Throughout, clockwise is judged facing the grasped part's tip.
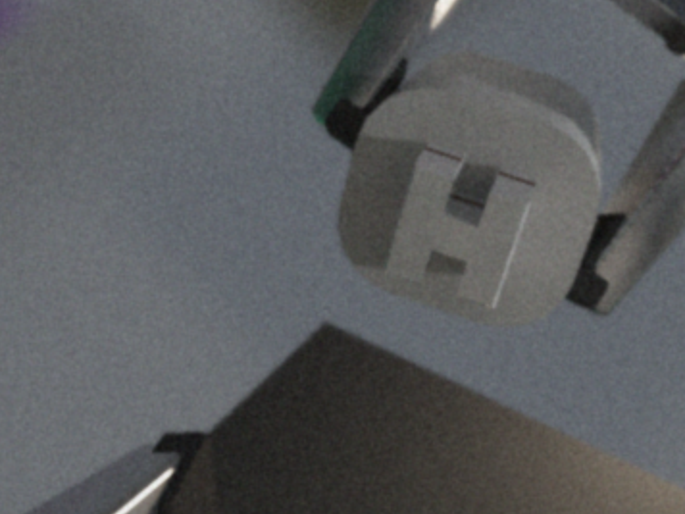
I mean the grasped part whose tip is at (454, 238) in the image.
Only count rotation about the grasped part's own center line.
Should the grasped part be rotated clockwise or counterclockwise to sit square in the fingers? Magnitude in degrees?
Clockwise, 17.3°

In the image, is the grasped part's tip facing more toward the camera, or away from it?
Toward
